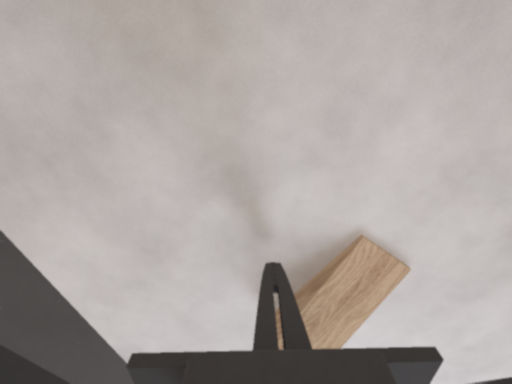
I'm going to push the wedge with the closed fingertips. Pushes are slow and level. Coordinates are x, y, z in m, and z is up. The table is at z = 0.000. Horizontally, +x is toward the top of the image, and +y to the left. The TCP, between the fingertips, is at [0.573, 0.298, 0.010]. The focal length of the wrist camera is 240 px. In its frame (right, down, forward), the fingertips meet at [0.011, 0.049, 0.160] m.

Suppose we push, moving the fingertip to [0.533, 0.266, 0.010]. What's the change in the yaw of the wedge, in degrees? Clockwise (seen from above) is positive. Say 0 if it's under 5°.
0

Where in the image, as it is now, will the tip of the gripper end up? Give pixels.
[314, 306]
